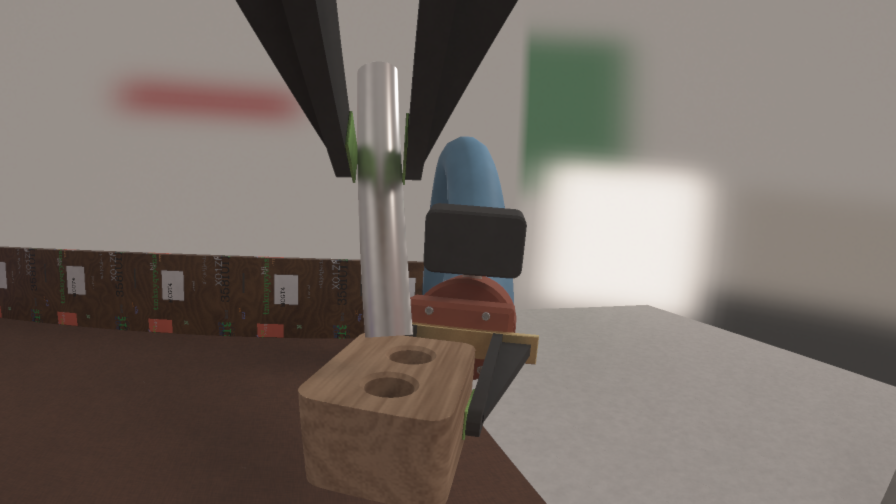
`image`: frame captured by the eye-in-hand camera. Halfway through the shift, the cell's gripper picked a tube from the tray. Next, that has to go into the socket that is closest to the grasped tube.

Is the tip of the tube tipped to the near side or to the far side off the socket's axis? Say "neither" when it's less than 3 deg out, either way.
Near side

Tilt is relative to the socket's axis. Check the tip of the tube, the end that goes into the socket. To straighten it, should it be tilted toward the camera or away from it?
Away from it
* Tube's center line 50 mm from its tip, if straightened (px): [396, 151]
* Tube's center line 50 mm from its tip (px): [379, 165]
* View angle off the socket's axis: 64 deg

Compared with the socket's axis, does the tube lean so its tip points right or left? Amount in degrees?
Right, 5 deg
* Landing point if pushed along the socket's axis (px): [388, 381]

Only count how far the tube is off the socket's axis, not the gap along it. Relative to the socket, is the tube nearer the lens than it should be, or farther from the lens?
Farther

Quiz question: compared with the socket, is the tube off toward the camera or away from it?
Away from it
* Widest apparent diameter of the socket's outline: 50 px
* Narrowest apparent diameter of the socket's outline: 22 px
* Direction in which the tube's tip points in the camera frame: [0.08, 0.98, -0.18]
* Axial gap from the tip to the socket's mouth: 14.1 mm
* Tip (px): [389, 336]
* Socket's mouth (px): [389, 383]
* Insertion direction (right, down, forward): [-0.06, 0.99, 0.15]

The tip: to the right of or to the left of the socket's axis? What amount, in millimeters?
Left, 0.3 mm
